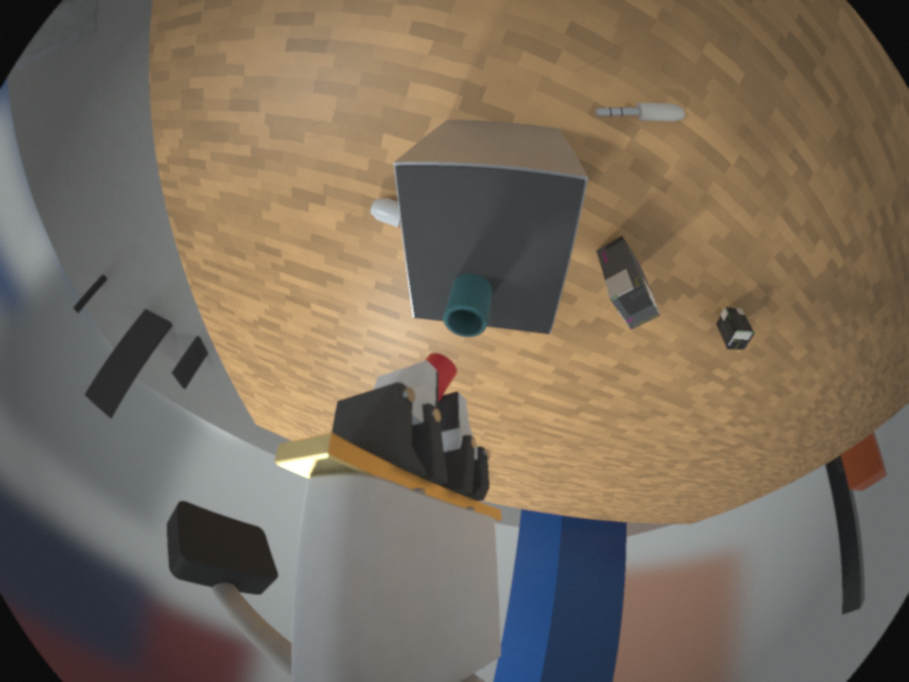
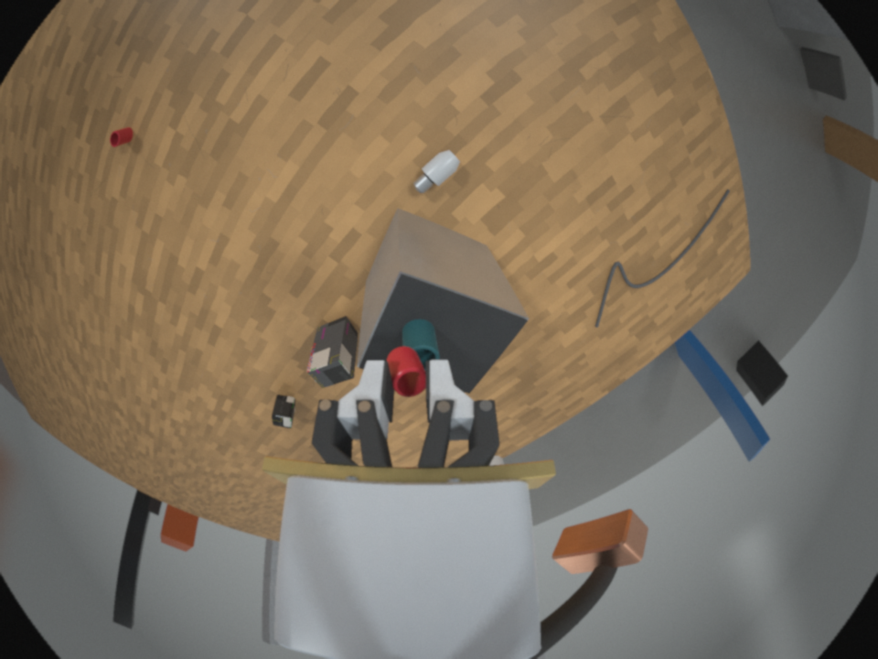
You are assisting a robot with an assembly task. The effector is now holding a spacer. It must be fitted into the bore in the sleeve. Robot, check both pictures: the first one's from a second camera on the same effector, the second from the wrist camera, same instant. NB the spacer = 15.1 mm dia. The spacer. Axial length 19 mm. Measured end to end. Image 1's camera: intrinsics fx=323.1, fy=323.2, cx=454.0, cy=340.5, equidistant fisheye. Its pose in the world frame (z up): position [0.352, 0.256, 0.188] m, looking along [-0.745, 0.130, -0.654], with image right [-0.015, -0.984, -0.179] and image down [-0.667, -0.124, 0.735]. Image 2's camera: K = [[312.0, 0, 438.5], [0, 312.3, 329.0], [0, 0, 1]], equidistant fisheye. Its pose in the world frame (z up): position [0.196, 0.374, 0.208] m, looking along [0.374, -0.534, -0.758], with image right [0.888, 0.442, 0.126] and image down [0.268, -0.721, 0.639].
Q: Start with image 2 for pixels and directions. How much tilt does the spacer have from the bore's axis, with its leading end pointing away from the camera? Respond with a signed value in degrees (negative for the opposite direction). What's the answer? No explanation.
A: 14
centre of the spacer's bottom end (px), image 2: x=402, y=360
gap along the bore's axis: 13 mm
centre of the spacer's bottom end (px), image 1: x=442, y=365
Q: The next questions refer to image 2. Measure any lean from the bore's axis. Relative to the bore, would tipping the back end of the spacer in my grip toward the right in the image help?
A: No
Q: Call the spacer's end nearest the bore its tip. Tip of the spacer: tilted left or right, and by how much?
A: Left by 9°
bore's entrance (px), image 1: x=464, y=322
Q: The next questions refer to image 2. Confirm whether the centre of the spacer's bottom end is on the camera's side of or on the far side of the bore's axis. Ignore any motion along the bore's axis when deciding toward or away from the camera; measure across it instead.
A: camera's side
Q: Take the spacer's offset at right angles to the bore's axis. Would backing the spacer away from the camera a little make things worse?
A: No
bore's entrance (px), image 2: x=421, y=359
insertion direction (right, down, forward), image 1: [0.18, -0.74, 0.65]
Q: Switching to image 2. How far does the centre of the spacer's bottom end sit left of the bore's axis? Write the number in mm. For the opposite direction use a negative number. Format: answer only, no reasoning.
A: 10
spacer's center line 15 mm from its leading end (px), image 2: x=408, y=377
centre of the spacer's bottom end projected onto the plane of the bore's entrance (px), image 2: x=401, y=341
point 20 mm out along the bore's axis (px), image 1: x=456, y=358
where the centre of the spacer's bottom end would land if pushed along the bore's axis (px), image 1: x=447, y=343
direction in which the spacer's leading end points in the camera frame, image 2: [-0.28, -0.41, 0.87]
